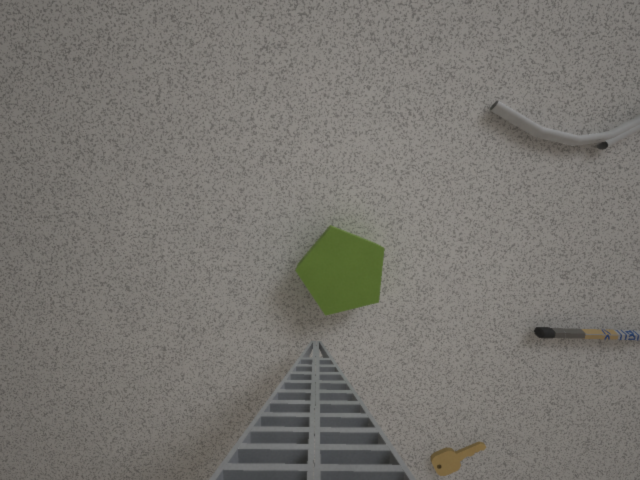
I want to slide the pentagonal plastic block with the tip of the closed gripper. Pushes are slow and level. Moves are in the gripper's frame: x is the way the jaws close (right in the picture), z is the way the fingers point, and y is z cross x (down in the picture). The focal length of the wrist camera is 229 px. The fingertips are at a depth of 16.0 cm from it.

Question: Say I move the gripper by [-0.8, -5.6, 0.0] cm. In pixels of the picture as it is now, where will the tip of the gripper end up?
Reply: [305, 265]

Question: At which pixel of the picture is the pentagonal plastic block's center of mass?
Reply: [341, 269]

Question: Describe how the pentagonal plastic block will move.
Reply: It slides, and turns clockwise by about 20° (seen from above).
